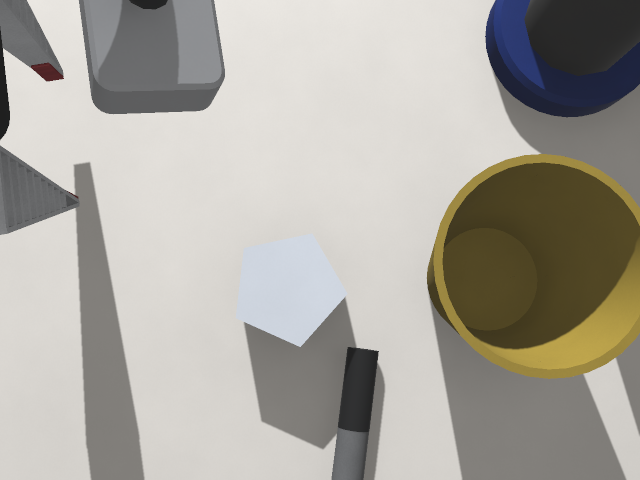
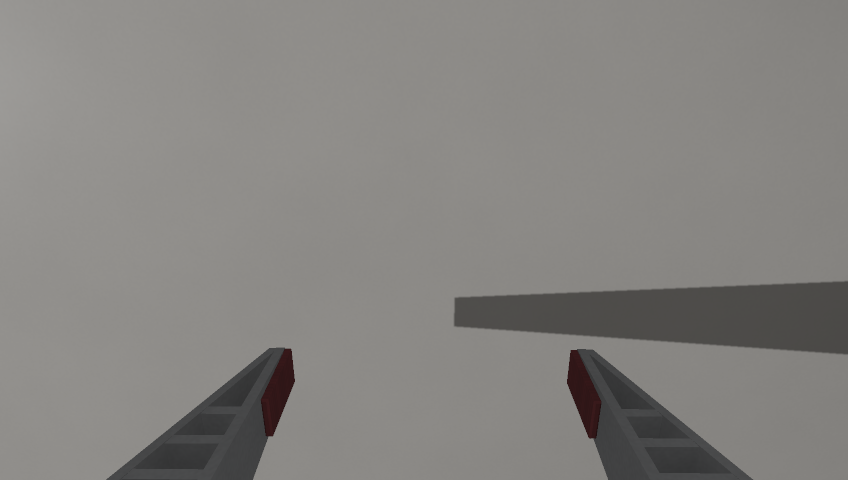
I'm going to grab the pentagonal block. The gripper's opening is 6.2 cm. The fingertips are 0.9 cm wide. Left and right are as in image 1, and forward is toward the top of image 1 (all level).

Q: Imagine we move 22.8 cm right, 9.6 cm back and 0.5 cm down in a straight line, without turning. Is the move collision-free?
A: No
